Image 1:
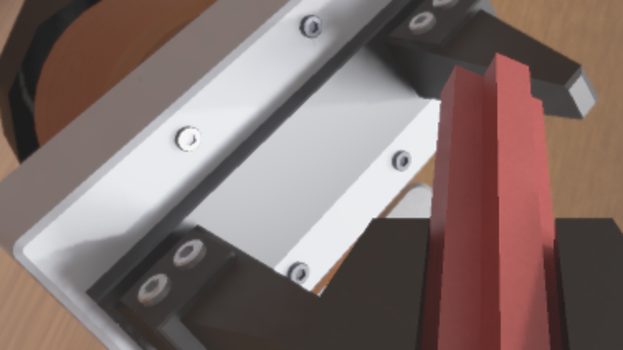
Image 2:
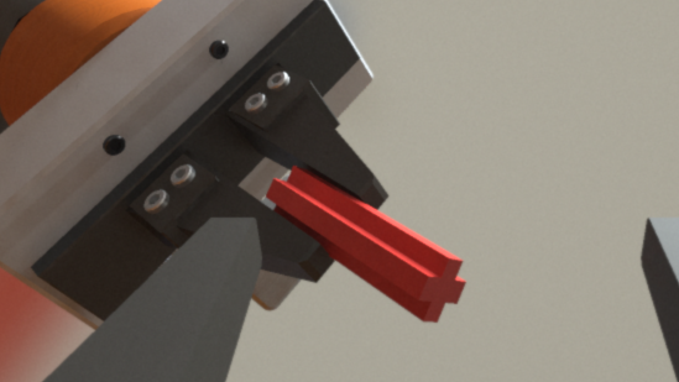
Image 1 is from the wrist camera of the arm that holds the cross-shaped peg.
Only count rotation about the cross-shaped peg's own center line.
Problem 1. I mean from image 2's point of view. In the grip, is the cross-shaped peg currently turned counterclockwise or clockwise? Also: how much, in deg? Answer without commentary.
26° counterclockwise

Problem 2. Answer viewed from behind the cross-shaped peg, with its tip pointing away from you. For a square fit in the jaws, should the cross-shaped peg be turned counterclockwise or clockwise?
Counterclockwise

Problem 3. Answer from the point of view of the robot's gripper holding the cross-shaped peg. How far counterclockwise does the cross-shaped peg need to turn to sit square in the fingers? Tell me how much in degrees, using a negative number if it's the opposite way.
26

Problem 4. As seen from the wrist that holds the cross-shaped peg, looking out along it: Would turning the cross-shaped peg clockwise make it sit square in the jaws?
No
